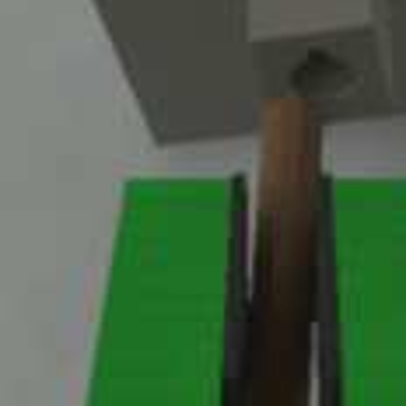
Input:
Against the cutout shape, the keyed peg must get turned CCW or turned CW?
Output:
CCW
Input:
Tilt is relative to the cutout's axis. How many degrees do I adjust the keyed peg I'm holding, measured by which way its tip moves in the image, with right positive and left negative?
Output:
-4°
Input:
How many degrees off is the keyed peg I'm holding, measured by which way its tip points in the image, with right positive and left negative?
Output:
4°
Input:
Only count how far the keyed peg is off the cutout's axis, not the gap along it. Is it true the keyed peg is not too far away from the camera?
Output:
No
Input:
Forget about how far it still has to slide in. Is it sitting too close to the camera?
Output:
No
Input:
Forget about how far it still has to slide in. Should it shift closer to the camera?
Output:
Yes
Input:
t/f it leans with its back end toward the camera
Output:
false
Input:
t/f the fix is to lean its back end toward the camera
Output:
true
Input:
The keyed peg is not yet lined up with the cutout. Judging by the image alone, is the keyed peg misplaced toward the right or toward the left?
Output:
Toward the left
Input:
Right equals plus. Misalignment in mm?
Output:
-3.5 mm
